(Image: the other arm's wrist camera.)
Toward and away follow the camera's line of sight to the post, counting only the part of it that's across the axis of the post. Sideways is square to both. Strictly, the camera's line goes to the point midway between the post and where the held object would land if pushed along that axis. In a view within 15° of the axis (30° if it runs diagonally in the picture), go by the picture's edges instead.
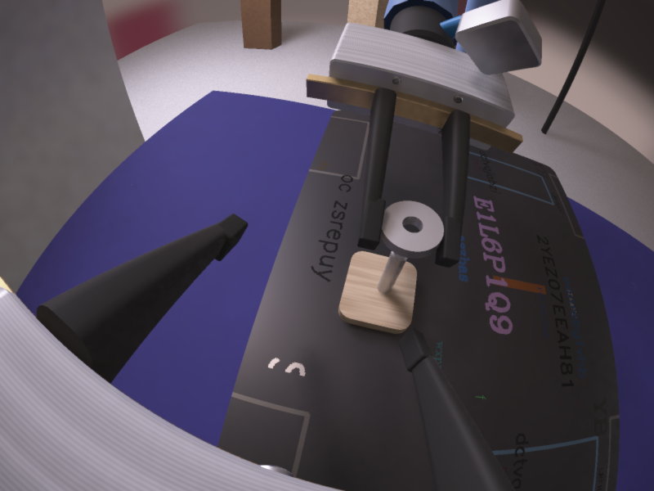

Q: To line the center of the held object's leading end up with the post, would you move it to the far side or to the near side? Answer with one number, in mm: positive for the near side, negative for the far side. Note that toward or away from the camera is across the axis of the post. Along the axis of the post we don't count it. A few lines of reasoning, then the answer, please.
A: Lower end at x=410, y=232, post at x=400, y=252
Gap along the axis ≈ 16.8 mm
Pushed straight on, it lands at x=400, y=254
Its miss has a component of 1.3 px to the near side
Scale that way ≈ 1.68 px/mm
Offset = 1.3 / 1.68 = 0.8 mm
Answer: -0.8
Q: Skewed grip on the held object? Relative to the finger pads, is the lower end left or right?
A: Right
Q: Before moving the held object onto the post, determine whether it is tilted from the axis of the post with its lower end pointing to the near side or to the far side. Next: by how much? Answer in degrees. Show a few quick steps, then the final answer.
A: If it were straight, the held object would be seen about 42° from end-on
It's seen about 40° from end-on
Its top leans 42 - 40 = 2° to the near side, so its lower end points to the far side
Answer: Far side, 2°
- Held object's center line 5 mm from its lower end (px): x=412, y=224
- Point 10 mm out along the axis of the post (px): x=406, y=240
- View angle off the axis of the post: 38°
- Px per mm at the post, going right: 2.1
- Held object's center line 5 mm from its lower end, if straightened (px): x=413, y=224
